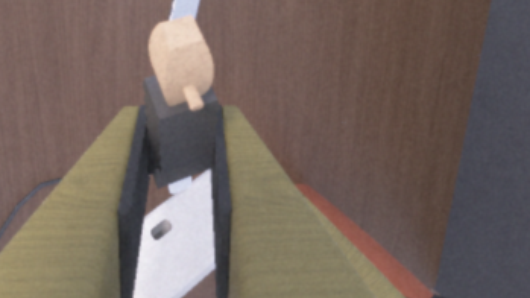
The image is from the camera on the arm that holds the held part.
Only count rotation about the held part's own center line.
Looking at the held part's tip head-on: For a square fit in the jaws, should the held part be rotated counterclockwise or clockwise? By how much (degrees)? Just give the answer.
counterclockwise, 21°
